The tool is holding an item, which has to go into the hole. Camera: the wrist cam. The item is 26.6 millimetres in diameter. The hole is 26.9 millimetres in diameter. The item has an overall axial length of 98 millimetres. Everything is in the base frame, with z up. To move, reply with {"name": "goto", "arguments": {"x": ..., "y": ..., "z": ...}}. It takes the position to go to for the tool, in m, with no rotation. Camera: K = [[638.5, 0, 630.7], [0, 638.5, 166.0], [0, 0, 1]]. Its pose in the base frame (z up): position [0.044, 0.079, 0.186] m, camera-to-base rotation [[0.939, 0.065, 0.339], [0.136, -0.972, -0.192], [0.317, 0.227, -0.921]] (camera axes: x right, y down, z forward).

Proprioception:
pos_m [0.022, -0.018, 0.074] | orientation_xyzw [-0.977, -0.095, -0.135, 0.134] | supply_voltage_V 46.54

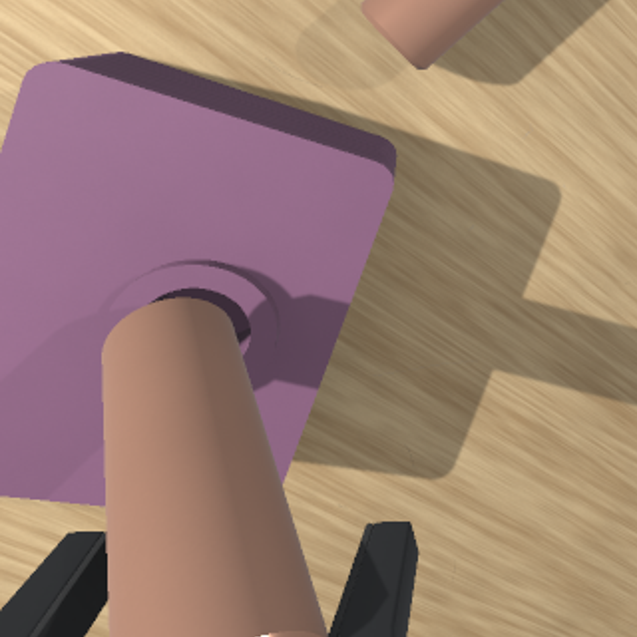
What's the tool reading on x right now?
0.022 m
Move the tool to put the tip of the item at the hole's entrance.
{"name": "goto", "arguments": {"x": 0.024, "y": -0.022, "z": 0.063}}
